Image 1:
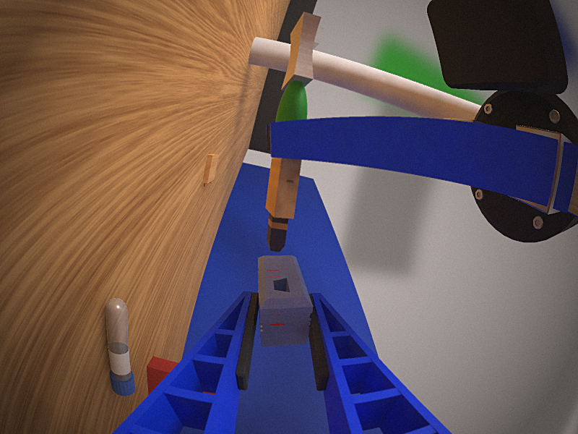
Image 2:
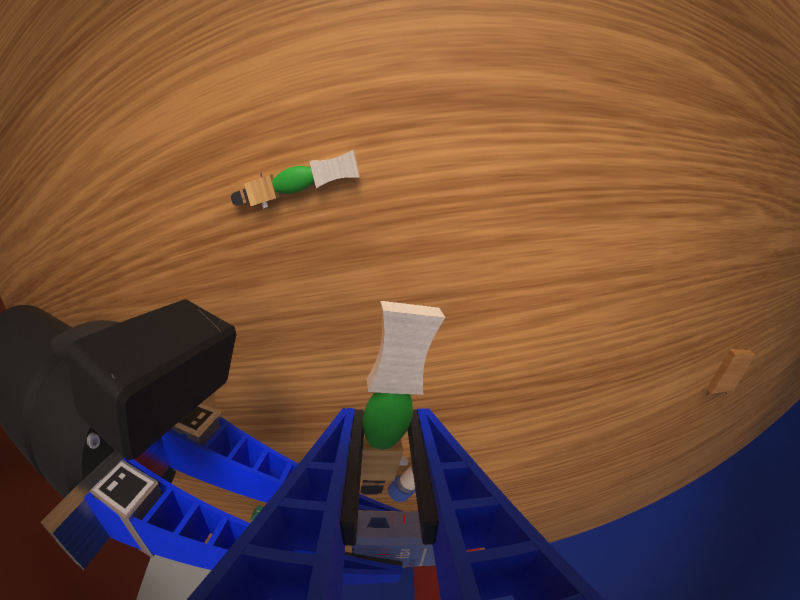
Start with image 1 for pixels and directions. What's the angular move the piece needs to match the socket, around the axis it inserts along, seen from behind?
7.1 degrees clockwise
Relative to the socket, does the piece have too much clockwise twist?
No.
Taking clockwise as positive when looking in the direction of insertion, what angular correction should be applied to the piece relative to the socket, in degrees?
7.1°
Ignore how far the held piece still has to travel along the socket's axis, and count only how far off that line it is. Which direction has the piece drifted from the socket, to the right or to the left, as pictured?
It has drifted to the left.
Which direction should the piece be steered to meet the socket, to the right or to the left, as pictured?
It should be steered to the right.
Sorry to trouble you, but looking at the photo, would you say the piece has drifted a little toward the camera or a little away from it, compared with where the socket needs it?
toward
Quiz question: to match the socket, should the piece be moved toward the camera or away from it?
Away from it
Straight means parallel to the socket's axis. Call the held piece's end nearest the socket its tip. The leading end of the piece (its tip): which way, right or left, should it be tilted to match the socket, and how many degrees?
Right, 5.0°
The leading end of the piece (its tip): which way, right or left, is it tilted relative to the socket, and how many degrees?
Left, 5.0°
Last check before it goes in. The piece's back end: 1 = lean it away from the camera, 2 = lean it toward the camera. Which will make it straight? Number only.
2
